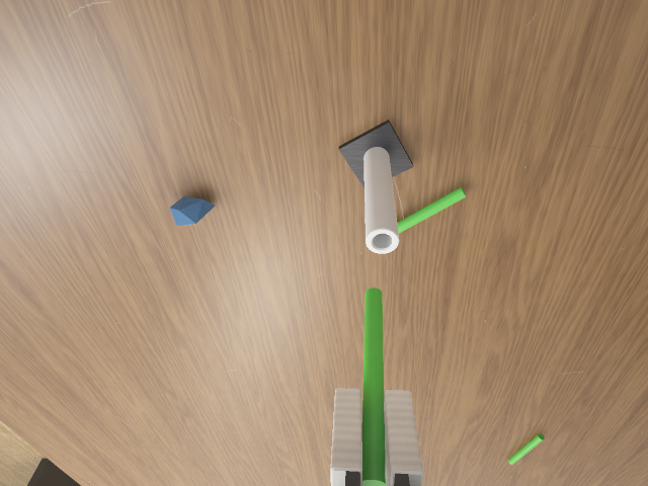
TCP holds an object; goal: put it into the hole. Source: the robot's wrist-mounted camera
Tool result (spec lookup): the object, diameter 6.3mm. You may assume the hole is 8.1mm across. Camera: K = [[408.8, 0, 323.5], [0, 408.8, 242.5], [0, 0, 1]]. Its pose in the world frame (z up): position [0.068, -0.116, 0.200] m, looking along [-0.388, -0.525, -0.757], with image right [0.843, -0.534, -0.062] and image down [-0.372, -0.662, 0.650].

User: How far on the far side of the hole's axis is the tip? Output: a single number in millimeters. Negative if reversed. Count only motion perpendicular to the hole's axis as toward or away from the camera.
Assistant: +3.9
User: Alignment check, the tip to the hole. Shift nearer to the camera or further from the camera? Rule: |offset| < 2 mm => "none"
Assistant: nearer
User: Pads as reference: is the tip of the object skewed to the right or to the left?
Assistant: right
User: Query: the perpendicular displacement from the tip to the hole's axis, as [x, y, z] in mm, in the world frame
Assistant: [5.7, 1.7, 0.0]
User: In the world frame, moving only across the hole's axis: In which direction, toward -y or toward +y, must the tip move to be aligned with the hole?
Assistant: +y
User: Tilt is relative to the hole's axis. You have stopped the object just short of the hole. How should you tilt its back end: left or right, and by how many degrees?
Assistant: Right, 2°
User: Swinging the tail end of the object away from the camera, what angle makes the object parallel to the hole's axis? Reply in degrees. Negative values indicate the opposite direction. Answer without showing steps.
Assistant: -2
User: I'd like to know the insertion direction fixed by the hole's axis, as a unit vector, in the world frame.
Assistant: [0.00, 0.00, -1.00]
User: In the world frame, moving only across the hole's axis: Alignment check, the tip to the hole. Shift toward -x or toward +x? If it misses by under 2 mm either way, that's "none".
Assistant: +x
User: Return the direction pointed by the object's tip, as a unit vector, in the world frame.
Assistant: [0.04, 0.01, -1.00]
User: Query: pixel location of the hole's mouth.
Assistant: (382, 242)
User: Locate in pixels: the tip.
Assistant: (373, 293)
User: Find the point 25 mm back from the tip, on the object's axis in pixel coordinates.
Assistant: (373, 352)
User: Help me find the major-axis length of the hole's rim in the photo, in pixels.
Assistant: 20
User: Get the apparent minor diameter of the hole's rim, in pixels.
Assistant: 15
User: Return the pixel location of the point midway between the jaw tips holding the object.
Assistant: (372, 411)
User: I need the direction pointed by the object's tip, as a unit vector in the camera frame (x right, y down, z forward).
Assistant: [0.09, -0.67, 0.73]
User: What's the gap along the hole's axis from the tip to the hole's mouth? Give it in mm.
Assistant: 24.2 mm
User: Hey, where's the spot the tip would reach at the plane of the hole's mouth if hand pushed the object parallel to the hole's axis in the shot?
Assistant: (371, 249)
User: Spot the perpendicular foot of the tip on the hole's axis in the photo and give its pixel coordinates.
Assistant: (385, 285)
